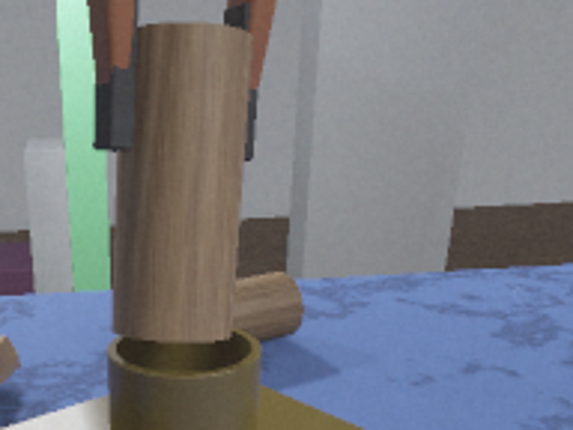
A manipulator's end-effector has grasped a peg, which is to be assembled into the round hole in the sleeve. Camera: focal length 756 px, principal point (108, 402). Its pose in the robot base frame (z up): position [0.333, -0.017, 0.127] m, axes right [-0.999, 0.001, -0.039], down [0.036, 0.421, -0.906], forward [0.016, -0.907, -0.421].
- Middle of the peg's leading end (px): (171, 332)
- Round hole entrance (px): (183, 346)
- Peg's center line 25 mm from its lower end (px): (176, 231)
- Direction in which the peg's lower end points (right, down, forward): [-0.03, 0.97, 0.24]
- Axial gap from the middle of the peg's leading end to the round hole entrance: 5.7 mm
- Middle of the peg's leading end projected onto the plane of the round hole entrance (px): (171, 353)
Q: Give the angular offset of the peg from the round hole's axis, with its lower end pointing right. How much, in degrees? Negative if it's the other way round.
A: -3.1
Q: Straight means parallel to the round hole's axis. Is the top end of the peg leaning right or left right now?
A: Right
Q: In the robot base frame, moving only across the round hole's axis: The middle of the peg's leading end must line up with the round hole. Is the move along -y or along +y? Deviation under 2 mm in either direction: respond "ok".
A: -y
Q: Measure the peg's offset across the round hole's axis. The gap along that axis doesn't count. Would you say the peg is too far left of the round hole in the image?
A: Yes
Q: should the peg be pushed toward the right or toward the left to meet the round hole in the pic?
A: toward the right
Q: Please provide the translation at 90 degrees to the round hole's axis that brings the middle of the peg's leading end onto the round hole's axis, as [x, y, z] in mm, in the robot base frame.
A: [-3.6, -4.5, 0.0]
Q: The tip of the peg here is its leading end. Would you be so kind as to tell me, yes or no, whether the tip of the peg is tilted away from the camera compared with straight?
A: No
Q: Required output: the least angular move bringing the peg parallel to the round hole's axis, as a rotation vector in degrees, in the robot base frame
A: [-11, 4, 0]
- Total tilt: 11.6°
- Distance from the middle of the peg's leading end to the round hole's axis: 5.8 mm
